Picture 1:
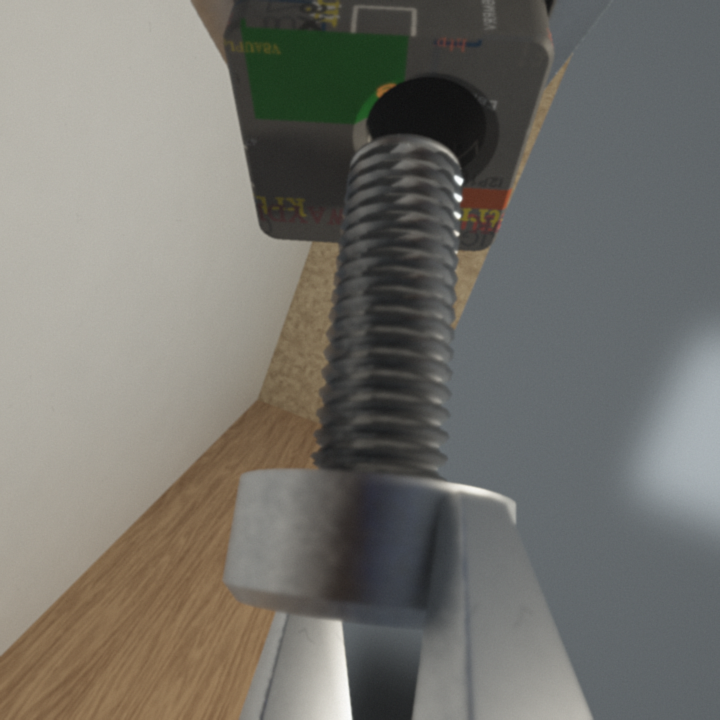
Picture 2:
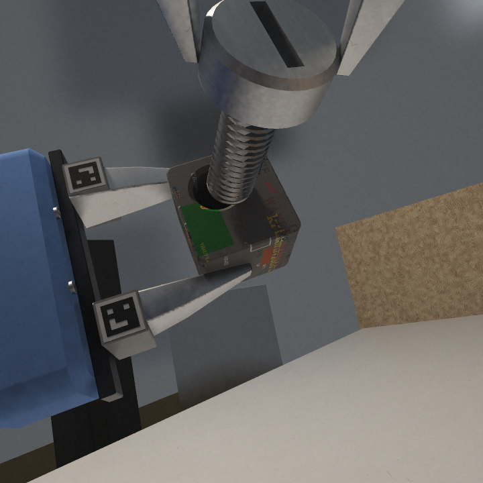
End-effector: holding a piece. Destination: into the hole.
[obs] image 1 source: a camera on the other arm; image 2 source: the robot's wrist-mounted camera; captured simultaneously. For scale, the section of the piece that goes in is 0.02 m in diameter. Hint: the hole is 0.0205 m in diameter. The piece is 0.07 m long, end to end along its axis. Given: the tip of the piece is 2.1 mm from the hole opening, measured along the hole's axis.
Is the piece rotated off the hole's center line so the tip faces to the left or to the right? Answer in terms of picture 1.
right

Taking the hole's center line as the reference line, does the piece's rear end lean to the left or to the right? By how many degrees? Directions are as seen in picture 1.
left, 3°

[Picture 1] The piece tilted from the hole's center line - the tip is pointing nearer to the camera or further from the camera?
nearer

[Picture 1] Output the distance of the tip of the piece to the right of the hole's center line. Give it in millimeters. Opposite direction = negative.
-3.3

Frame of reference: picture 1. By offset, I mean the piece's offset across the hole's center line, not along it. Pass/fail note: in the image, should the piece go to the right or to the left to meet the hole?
To the right

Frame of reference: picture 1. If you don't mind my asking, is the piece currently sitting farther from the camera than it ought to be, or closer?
farther

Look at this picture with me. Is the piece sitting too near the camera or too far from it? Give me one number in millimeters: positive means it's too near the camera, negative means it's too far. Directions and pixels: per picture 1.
-4.6 mm
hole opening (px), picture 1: (424, 140)
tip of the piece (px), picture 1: (404, 171)
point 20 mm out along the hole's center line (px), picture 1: (423, 229)
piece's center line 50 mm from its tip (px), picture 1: (379, 457)
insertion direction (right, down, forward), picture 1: [0.07, -0.86, 0.51]
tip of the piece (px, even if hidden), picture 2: (229, 186)
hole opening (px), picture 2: (216, 186)
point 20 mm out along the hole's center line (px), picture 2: (214, 157)
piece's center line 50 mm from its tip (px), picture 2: (257, 93)
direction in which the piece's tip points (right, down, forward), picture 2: [-0.20, 0.45, 0.87]
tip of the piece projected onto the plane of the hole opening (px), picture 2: (229, 188)
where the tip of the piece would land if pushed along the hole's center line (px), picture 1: (405, 163)

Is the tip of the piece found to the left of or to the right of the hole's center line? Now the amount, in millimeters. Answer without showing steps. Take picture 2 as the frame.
right, 5.5 mm

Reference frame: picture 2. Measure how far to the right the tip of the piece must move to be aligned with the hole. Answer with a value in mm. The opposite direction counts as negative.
-5.5
